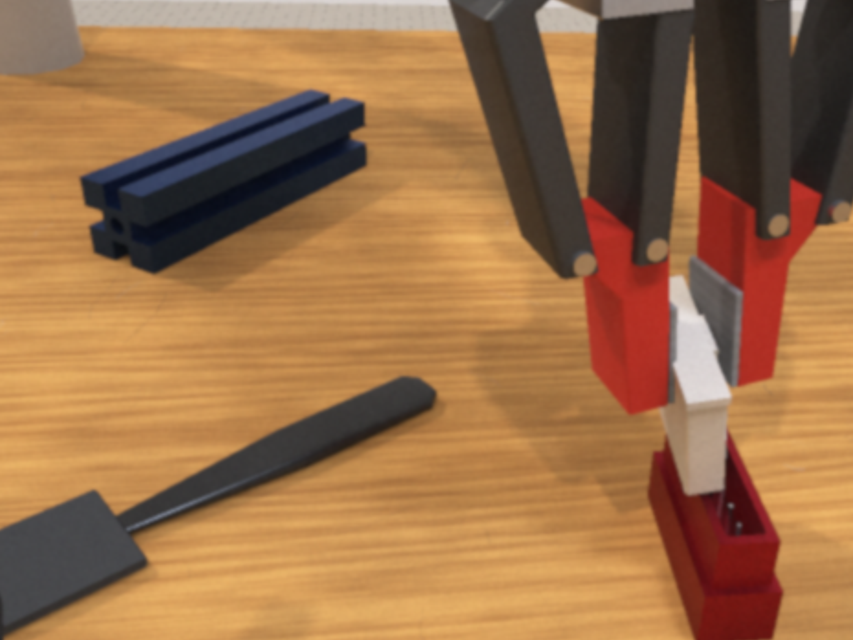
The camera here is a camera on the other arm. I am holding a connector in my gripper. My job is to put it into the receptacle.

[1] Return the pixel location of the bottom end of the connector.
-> (683, 428)
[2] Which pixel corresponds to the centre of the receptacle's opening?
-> (719, 473)
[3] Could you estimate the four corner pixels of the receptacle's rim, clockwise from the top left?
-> (679, 420), (714, 419), (767, 534), (726, 536)
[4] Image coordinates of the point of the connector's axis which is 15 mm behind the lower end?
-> (684, 381)
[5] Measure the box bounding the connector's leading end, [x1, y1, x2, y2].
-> [647, 369, 724, 496]
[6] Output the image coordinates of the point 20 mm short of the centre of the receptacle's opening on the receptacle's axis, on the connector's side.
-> (732, 400)
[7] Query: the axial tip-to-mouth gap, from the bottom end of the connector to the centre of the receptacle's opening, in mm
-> 4.7
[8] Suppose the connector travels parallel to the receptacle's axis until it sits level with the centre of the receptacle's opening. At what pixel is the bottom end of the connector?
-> (681, 444)
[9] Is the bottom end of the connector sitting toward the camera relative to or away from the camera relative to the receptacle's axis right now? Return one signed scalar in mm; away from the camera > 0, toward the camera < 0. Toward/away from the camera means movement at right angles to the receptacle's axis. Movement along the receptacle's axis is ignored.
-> 7.7
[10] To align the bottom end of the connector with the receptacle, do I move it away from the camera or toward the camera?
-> Toward
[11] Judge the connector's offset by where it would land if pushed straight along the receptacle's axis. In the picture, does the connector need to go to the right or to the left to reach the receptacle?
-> It needs to go to the right.
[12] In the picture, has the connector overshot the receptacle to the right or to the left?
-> It has overshot to the left.
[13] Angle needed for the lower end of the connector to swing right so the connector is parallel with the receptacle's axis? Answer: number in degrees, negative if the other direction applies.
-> -5
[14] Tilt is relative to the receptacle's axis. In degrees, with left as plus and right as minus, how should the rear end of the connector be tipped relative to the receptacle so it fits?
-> -5°
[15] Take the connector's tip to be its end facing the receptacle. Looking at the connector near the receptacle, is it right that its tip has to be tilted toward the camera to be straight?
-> Yes
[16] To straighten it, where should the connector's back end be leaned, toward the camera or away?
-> It should be leaned away from the camera.
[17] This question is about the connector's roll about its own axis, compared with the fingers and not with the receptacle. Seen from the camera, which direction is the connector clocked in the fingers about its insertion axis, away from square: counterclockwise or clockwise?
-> clockwise
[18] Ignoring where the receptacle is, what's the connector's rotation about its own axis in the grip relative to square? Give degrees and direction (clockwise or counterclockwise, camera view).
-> 14° clockwise
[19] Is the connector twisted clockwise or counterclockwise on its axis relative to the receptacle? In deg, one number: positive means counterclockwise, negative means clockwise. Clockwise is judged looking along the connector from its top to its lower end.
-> 0
